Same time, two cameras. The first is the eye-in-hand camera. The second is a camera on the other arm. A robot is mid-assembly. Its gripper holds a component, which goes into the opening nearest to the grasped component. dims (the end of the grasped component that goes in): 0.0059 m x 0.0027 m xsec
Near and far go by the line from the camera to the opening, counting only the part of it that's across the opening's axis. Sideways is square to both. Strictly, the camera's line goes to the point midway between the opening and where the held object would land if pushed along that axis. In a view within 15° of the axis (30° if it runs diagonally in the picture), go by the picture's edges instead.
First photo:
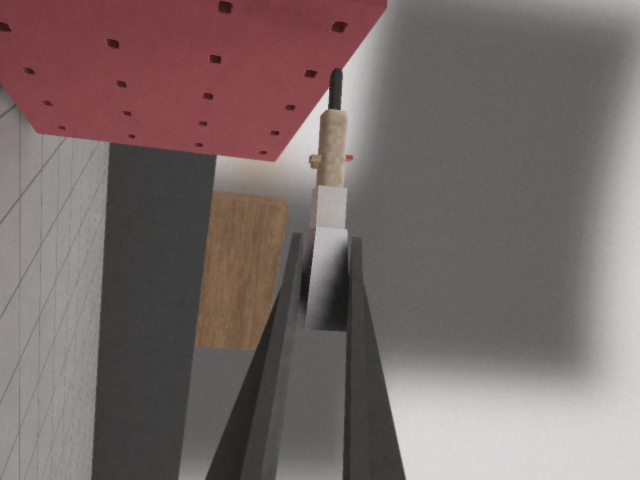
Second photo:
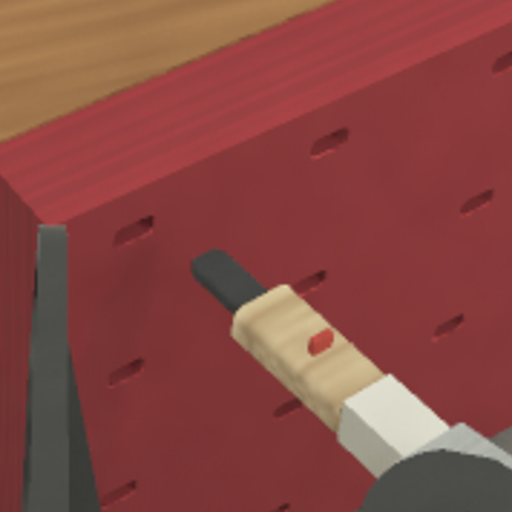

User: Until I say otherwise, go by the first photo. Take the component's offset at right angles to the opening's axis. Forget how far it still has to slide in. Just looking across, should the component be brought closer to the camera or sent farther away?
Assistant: closer
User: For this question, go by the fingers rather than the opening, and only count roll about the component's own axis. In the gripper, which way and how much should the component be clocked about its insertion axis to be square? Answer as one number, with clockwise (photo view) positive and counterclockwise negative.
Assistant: -14°
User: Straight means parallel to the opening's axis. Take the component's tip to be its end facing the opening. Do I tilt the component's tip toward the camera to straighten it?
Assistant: No.
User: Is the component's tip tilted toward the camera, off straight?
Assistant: Yes.
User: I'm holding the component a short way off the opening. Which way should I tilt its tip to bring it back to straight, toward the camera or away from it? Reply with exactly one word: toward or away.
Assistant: away
